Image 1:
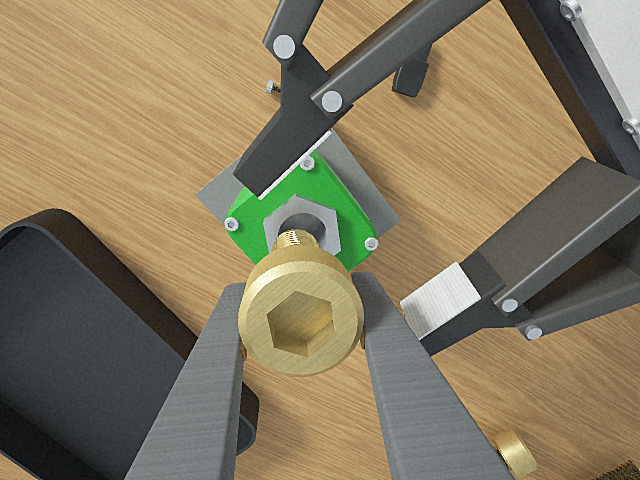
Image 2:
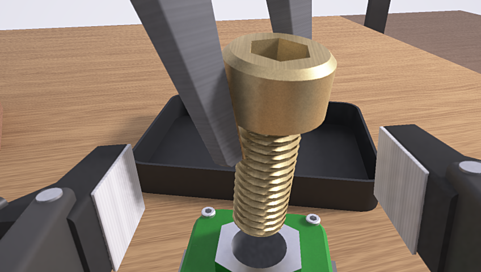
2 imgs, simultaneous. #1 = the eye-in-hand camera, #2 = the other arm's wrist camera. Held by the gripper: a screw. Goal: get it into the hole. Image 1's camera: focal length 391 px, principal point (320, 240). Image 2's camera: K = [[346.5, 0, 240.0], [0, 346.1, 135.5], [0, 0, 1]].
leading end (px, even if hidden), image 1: (295, 252)
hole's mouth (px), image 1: (302, 236)
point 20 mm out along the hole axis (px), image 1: (303, 253)
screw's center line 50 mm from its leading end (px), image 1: (300, 300)
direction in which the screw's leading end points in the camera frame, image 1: [-0.08, -0.24, 0.97]
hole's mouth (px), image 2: (258, 245)
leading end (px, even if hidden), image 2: (258, 217)
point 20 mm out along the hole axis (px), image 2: (260, 204)
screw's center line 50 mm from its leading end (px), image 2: (273, 98)
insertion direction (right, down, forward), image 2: [-0.01, 0.87, 0.50]
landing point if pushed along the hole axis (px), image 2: (257, 236)
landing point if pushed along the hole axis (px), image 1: (295, 244)
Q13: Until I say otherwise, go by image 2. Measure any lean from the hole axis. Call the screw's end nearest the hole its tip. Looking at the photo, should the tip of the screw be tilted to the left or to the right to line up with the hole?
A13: To the right.
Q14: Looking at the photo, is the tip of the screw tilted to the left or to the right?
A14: To the left.
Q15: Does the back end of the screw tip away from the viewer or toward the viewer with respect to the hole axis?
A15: toward
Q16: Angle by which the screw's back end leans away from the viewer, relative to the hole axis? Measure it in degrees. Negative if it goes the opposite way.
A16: -4
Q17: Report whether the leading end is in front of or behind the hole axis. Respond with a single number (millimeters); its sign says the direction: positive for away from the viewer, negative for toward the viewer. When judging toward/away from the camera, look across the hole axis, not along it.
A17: +4.4
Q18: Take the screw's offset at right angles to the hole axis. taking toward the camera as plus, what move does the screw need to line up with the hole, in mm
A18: +4.4 mm
